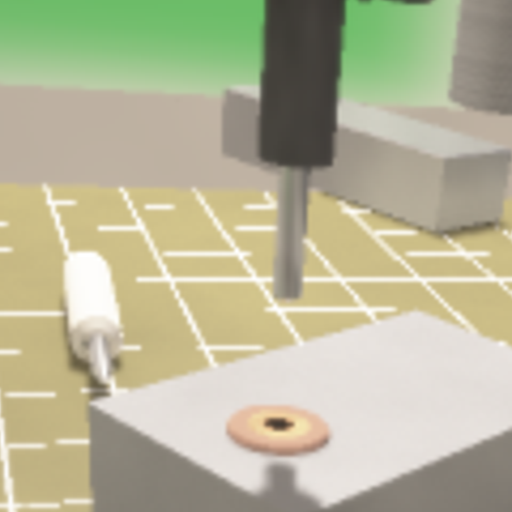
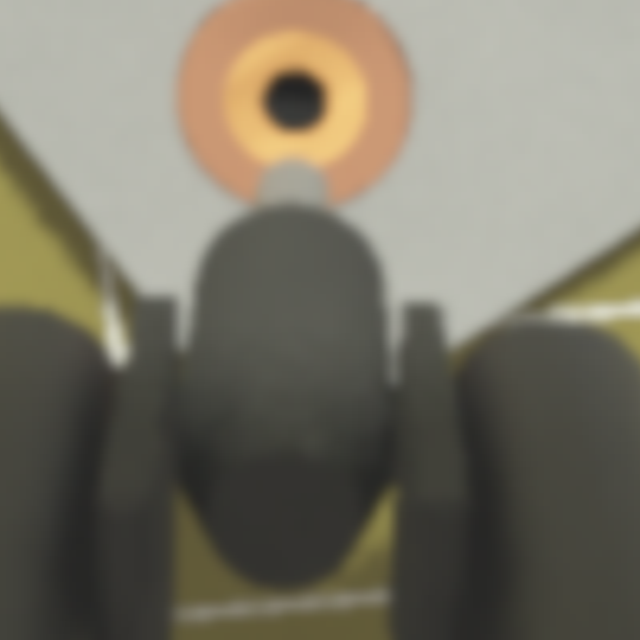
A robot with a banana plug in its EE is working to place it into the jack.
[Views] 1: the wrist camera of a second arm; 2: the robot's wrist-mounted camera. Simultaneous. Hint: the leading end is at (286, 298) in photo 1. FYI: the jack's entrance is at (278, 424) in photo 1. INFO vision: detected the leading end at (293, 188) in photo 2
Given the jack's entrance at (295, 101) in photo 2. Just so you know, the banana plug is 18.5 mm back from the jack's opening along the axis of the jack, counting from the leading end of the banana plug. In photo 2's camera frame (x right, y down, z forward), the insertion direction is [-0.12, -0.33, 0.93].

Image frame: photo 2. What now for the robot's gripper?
It's lined up and straight, so slide it straight in.
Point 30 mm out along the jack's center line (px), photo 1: (292, 211)
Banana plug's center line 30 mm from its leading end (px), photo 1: (302, 56)
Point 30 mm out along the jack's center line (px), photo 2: (291, 253)
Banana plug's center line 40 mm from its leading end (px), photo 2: (286, 467)
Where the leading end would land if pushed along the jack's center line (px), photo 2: (295, 101)
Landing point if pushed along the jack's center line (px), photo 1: (278, 424)
